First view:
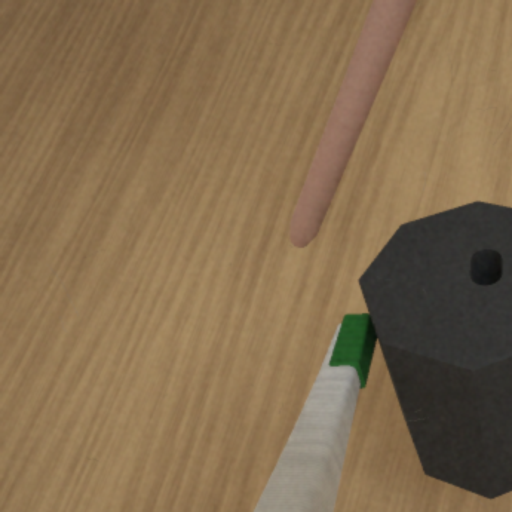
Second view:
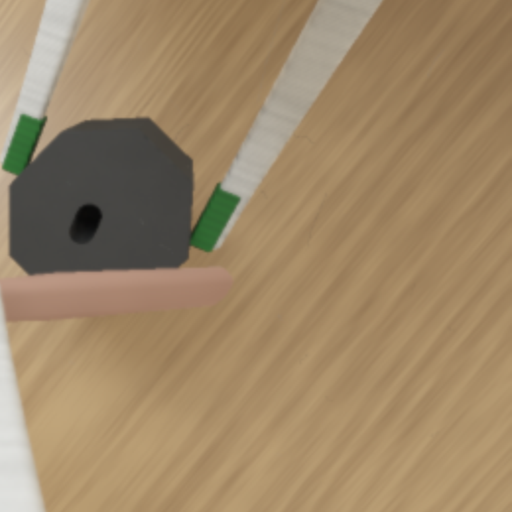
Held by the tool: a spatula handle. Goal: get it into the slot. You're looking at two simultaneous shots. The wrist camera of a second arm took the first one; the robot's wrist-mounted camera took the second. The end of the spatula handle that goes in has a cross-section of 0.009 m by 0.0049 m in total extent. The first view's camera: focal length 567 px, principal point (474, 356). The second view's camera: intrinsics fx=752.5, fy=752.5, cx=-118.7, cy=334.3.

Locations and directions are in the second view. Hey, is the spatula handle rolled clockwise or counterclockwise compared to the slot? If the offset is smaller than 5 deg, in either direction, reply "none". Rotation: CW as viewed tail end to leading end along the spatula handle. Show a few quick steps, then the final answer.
Across its leading end, its midline runs from (218, 296) to (229, 275)
Matched to the slot, that would run from (218, 296) to (230, 275)
So it's rolled about 1° counterclockwise
Final answer: none

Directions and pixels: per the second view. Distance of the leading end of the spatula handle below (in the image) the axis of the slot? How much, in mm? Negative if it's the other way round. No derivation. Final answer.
9.7

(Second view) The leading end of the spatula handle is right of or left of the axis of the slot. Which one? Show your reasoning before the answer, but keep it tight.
Leading end at (224, 285), slot at (85, 224)
Gap along the axis ≈ 10.4 mm
Pushed straight in, it lands at (222, 274)
Its miss has a component of 142.1 px right
Scale that way ≈ 4.43 px/mm
Offset = 142.1 / 4.43 = 32.1 mm
Final answer: right

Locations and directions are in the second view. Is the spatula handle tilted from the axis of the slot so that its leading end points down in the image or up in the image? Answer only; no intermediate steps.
down
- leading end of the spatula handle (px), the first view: (299, 237)
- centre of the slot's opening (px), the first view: (486, 266)
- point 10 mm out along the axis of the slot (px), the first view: (482, 225)
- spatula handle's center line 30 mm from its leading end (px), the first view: (357, 93)
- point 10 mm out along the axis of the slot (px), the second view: (80, 231)
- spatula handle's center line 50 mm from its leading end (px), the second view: (76, 295)
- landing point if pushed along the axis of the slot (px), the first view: (316, 278)
